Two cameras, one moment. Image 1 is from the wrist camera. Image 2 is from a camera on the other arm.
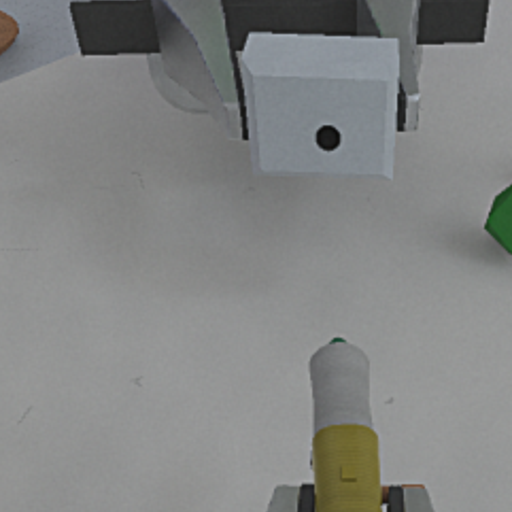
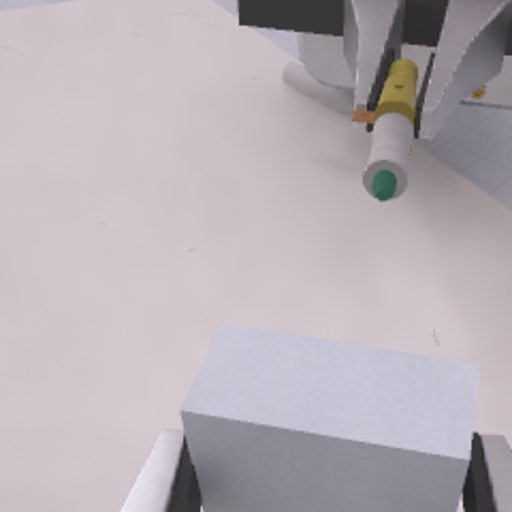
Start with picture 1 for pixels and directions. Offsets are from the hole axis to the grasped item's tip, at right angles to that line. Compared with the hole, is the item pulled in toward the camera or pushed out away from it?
Pushed out
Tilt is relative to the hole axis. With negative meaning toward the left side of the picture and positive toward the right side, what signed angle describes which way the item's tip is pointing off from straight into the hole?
-4°
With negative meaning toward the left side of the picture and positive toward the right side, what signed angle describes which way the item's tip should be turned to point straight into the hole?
+4°
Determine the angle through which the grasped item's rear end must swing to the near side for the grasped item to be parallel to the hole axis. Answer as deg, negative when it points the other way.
-1
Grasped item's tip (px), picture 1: [337, 343]
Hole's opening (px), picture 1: [328, 138]
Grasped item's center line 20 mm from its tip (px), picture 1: [343, 436]
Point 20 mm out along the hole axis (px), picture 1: [323, 186]
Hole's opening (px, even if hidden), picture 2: [338, 405]
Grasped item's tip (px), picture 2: [382, 196]
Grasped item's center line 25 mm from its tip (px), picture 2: [393, 131]
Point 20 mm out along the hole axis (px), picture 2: [366, 308]
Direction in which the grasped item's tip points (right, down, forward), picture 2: [-0.12, 0.75, -0.66]
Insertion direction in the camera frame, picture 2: [-0.19, 0.72, -0.67]
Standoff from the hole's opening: 59 mm
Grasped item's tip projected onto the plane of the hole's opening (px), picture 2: [311, 425]
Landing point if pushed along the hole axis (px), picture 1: [346, 163]
